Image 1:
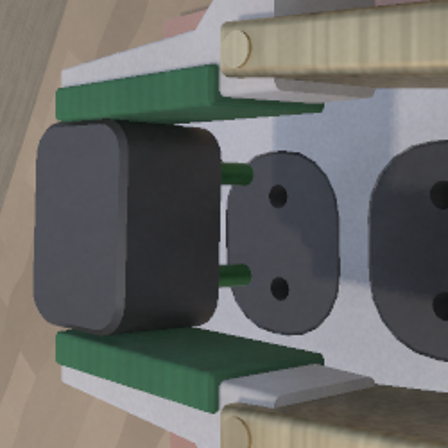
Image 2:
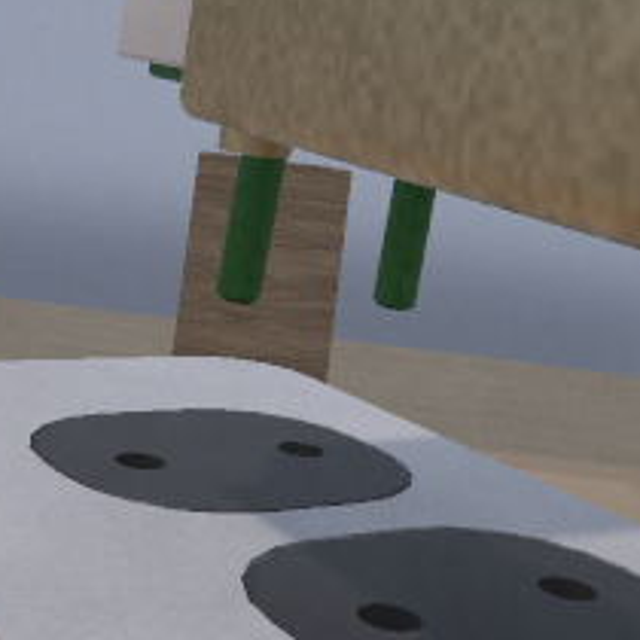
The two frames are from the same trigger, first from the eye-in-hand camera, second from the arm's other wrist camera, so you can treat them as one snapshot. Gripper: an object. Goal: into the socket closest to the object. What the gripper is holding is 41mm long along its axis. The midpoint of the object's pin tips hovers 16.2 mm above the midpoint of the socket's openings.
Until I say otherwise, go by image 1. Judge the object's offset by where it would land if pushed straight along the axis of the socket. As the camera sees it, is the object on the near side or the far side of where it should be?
the near side
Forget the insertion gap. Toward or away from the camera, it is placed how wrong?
Too much toward the camera
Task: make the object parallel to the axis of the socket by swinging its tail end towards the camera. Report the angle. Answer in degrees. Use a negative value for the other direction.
-3.6
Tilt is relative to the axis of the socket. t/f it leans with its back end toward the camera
true
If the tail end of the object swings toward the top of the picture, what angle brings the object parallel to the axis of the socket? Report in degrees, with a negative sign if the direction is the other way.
-1.5
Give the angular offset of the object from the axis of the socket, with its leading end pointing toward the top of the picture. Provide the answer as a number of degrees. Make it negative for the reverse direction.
-1.5
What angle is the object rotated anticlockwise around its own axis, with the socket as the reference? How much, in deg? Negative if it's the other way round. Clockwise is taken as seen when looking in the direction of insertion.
-1.4
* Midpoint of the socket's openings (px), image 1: [278, 242]
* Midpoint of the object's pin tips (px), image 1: [245, 224]
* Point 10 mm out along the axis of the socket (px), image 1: [244, 244]
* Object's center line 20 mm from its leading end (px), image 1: [169, 224]
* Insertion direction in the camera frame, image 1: [0.83, 0.00, 0.56]
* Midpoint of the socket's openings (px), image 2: [223, 455]
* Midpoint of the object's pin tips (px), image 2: [317, 303]
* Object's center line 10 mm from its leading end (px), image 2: [336, 201]
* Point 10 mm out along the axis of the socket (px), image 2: [236, 352]
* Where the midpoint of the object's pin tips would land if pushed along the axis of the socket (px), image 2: [296, 473]
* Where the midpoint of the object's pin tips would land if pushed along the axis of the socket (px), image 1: [302, 222]
